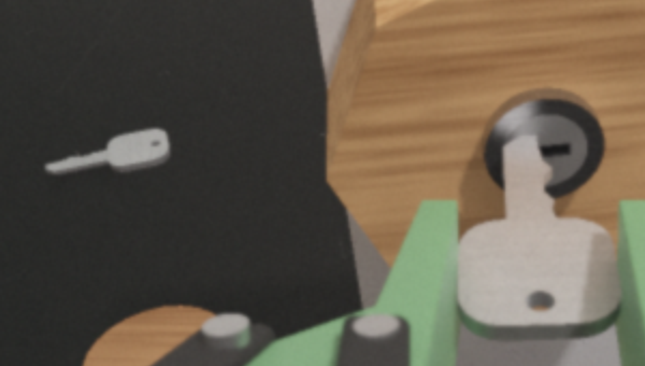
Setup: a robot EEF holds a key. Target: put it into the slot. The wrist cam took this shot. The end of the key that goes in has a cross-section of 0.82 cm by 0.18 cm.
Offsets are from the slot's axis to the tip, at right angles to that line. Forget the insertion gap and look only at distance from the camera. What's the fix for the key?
Move it away from the camera.
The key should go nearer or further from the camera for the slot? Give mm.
Further, 3 mm.
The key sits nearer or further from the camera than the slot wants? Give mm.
Nearer, 3 mm.
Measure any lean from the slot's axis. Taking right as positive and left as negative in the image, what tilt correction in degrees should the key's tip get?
-5.9°
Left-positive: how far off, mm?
2 mm
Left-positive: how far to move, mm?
-2 mm
